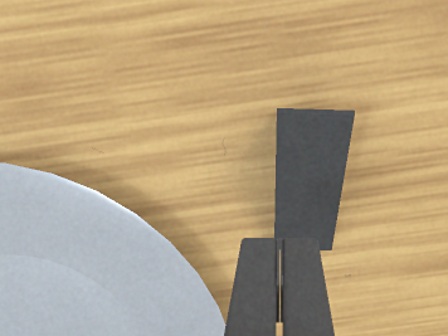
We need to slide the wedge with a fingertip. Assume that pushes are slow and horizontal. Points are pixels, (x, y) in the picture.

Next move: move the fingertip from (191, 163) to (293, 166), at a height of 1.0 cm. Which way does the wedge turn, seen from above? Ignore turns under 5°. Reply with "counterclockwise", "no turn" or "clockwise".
no turn
